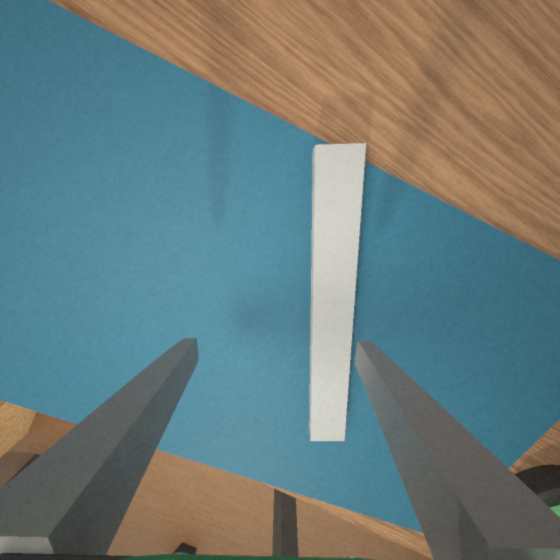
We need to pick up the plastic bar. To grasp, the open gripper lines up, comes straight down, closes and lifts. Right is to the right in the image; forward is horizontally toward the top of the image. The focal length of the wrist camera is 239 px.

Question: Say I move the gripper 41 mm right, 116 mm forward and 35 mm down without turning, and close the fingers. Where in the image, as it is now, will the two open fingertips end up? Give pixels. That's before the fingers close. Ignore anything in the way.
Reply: (263, 153) and (424, 156)

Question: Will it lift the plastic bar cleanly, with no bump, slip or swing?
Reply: Yes
